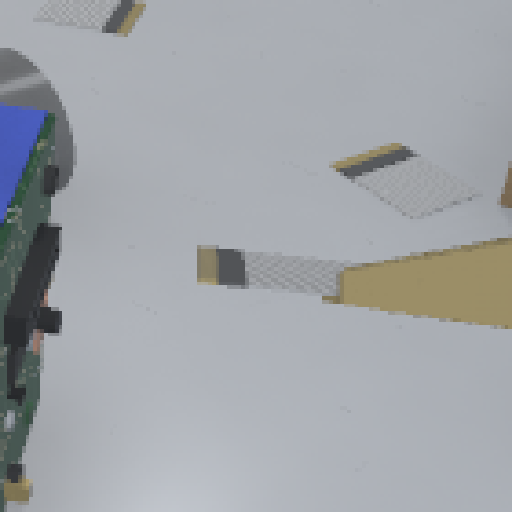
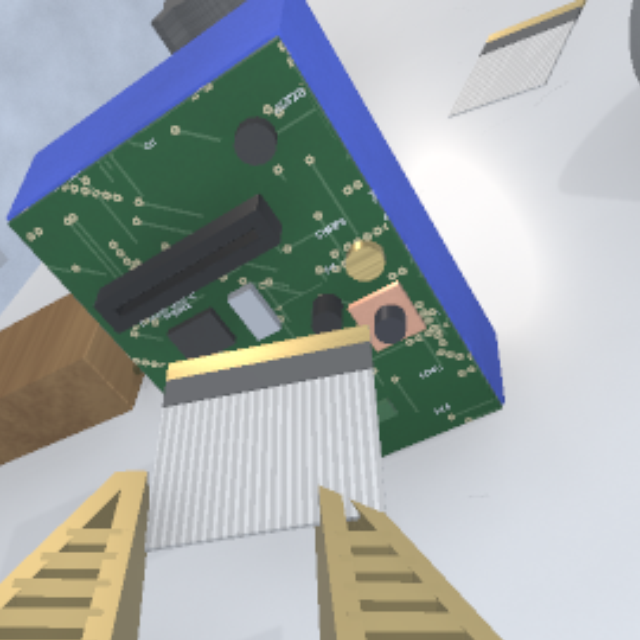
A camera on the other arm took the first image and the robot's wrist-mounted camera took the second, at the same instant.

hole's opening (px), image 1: [44, 284]
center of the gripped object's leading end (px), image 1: [198, 263]
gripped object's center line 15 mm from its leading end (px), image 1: [268, 270]
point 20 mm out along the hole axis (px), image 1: [139, 299]
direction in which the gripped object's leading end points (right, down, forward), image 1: [-0.99, -0.11, 0.11]
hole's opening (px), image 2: [183, 275]
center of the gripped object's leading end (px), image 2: [267, 347]
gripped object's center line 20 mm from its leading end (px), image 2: [264, 438]
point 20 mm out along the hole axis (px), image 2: [167, 348]
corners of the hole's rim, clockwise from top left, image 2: [113, 310], [252, 229], [259, 238], [120, 317]
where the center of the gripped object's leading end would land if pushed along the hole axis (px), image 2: [280, 231]
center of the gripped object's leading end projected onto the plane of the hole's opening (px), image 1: [61, 243]
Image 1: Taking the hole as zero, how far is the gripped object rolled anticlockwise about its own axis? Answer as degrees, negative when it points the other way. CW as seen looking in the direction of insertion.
-20
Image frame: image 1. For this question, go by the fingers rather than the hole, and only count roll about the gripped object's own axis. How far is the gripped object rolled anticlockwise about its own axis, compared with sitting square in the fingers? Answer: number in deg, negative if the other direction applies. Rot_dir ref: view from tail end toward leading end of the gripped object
+15
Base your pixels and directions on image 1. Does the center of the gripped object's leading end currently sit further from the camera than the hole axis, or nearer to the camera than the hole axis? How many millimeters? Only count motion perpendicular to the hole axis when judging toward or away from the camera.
further, 16.6 mm
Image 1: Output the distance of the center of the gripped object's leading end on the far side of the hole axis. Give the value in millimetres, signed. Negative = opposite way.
+16.6
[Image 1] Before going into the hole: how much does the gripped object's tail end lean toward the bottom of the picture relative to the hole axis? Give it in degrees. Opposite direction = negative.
-2
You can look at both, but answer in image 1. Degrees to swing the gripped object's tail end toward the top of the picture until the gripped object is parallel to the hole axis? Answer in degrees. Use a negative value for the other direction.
-2
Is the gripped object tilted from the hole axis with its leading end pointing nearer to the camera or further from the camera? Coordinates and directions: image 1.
nearer
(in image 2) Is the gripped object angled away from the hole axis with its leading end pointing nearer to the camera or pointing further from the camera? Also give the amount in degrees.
further, 3°
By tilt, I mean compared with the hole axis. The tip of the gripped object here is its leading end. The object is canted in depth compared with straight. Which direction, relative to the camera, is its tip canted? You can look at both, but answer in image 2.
Away from the camera
